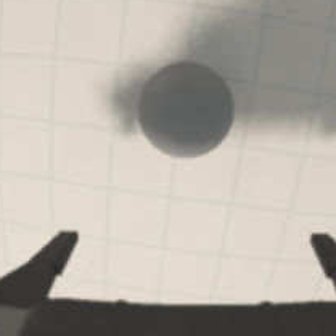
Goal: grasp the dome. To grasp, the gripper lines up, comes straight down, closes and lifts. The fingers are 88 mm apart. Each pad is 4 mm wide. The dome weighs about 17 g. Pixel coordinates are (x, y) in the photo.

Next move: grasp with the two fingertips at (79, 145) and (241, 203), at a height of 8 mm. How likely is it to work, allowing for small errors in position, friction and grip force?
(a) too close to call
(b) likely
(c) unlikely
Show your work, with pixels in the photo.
Way in: clear.
Between the pads: nothing. They close 9 mm to the side of it.
Answer: c
